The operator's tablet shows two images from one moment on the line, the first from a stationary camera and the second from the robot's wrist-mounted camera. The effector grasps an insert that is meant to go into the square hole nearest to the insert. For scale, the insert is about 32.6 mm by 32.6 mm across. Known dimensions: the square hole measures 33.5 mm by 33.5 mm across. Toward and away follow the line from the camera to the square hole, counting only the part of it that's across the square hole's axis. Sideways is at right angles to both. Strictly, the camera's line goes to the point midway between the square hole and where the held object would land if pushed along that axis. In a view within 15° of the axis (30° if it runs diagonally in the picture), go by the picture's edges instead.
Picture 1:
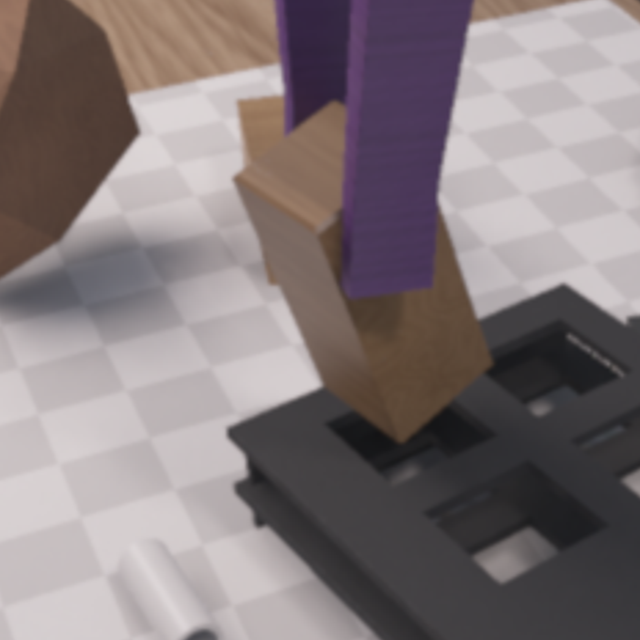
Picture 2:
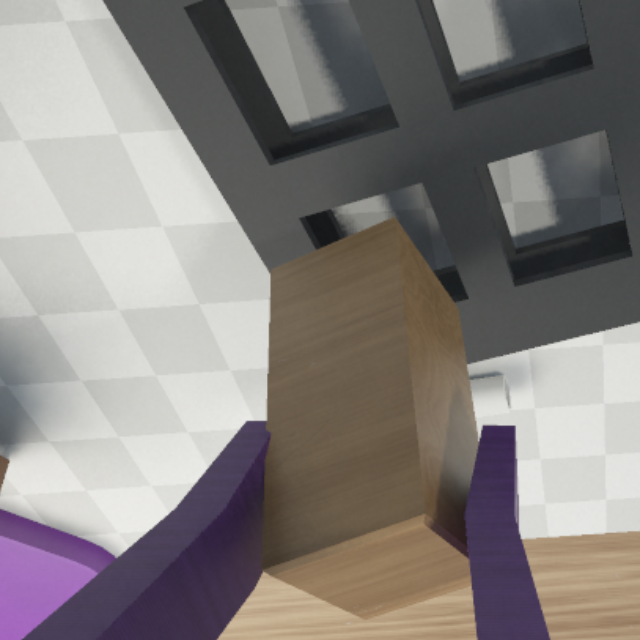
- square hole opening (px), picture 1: (410, 429)
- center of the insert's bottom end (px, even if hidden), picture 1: (407, 377)
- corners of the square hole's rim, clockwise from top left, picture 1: (323, 423), (426, 377), (498, 435), (392, 485)
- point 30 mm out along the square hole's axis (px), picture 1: (404, 337)
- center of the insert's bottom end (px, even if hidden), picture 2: (370, 287)
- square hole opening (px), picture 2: (388, 260)
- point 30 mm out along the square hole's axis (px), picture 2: (370, 320)
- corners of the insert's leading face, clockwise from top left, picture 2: (278, 267), (392, 218), (452, 304), (351, 344)
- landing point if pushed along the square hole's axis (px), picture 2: (379, 257)
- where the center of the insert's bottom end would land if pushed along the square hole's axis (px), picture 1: (410, 424)
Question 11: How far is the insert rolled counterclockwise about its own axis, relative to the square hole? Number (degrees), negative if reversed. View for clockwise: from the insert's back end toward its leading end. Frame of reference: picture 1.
5.6
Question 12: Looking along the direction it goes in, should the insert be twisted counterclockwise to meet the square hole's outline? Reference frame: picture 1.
No.
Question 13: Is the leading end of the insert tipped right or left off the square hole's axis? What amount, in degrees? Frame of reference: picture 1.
right, 11.5°
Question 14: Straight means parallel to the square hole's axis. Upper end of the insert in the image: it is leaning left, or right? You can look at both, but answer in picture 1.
left
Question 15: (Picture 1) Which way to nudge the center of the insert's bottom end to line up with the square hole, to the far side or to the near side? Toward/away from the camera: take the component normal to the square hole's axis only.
near side
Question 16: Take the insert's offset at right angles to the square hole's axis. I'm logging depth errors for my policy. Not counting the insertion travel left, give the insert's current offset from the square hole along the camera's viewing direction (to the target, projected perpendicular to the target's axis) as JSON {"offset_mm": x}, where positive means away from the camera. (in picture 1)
{"offset_mm": 2}
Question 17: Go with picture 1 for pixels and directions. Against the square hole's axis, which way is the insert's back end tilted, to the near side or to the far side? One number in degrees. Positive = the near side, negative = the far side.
12.9
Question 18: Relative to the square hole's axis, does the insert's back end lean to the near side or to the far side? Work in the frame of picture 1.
near side
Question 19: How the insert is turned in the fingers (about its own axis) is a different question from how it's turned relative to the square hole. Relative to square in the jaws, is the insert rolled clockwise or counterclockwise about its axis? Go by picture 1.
counterclockwise
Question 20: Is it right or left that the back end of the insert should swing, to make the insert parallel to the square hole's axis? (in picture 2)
left
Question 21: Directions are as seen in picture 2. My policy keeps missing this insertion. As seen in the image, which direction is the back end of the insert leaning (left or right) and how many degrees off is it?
Right, 14.1 degrees
